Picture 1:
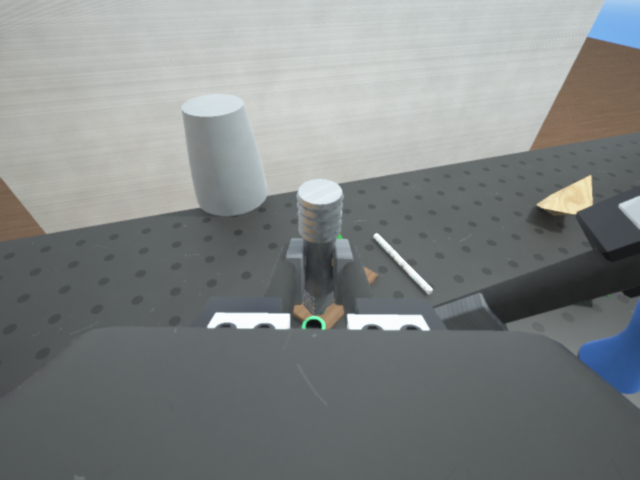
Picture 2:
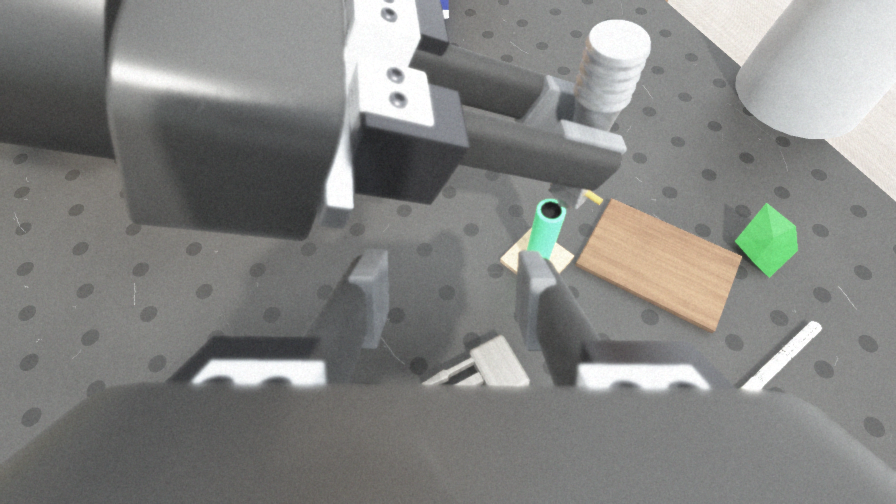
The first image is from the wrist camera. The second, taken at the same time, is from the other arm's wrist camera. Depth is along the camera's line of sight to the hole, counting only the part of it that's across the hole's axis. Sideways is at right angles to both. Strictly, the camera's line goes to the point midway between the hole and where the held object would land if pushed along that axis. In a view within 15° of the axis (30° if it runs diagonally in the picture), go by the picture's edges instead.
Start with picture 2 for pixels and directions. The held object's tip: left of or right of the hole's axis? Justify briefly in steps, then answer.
Lower end at [566, 201], hole at [551, 210]
Gap along the axis ≈ 9.3 mm
Pushed straight in, it lands at [561, 213]
Its miss has a component of 11.3 px right
Scale that way ≈ 2.44 px/mm
Offset = 11.3 / 2.44 = 4.6 mm
So: Right

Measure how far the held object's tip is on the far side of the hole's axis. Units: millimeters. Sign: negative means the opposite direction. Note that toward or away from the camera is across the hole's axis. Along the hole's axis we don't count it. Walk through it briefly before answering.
Picture 2: lower end at [566, 201], hole at [551, 210]
Picture 1: lower end at [318, 309], hole at [313, 325]
Let g be the gap along the axis, d the offset away from picture 2's camera, and s the offset to the right in picture 2
s ≈ 4.7 mm
In picture 2 it looks 5.0 mm out along the axis: 0.58 g + 0.82 d - 0.02 s = 5.0
In picture 1 it looks 2.6 mm across the axis (right is positive): -0.87 d + 0.5 s = 2.6
Solving: g = 9.2 mm, d = -0.3 mm
So: -0.3

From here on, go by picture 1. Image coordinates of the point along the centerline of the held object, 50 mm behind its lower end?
[319, 239]

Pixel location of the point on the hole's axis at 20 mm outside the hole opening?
[313, 303]

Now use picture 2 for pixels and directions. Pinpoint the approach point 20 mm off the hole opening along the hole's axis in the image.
[559, 180]

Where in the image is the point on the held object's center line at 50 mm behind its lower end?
[597, 107]

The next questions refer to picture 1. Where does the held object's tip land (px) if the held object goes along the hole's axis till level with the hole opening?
[318, 319]

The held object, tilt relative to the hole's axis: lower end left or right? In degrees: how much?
0°
